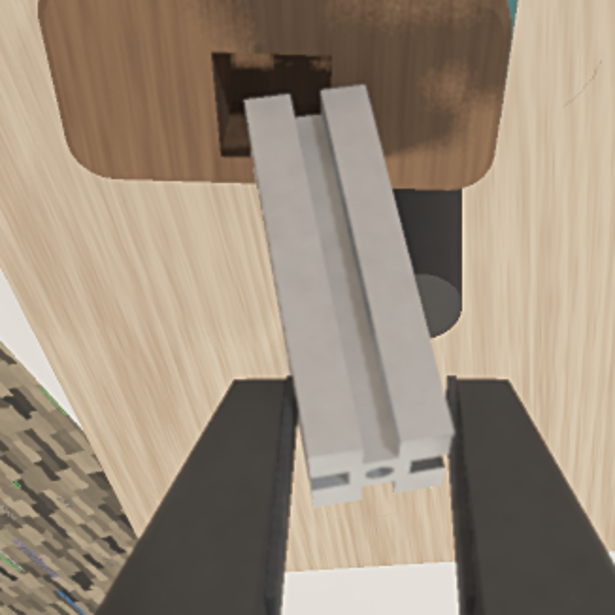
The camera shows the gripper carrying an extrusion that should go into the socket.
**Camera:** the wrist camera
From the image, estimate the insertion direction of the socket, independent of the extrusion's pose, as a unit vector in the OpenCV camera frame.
[0.00, -0.71, 0.70]
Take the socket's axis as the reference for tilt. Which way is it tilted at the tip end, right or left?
left
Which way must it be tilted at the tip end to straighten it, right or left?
right
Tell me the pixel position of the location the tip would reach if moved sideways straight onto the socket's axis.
(271,124)
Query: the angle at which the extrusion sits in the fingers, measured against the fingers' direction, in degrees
23
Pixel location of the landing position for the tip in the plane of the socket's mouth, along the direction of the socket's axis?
(309,118)
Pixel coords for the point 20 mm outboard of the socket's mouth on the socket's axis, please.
(264,171)
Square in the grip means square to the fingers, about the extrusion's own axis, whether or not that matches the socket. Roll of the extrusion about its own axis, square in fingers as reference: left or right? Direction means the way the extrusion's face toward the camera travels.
right
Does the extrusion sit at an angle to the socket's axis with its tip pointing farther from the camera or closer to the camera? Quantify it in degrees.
16 degrees closer
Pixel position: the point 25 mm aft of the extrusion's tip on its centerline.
(332,251)
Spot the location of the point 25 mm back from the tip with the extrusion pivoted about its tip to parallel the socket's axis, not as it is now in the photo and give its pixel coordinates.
(298,219)
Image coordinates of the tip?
(307,134)
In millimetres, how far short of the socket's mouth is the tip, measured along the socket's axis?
5 mm
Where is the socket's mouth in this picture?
(273,108)
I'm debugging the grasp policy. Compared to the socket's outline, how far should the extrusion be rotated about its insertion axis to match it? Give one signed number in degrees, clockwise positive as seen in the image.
2°
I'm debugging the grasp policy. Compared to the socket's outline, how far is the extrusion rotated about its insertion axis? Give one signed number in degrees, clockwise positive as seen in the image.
-2°
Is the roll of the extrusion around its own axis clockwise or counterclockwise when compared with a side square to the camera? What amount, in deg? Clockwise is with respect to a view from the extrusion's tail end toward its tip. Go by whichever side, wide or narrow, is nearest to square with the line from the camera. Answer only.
6 degrees clockwise
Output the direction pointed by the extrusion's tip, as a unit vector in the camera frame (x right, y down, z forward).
[-0.20, -0.88, 0.44]
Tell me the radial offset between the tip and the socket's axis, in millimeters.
6
